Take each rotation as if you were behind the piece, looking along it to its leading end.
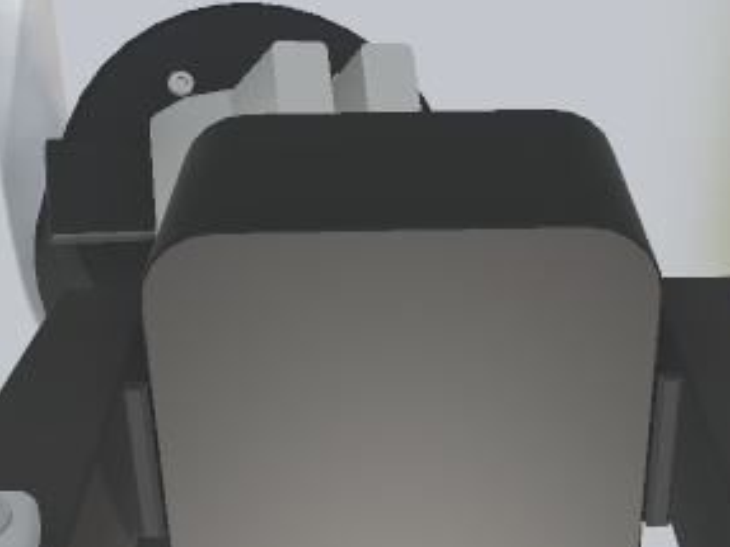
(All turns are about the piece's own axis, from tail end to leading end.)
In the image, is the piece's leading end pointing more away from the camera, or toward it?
Away
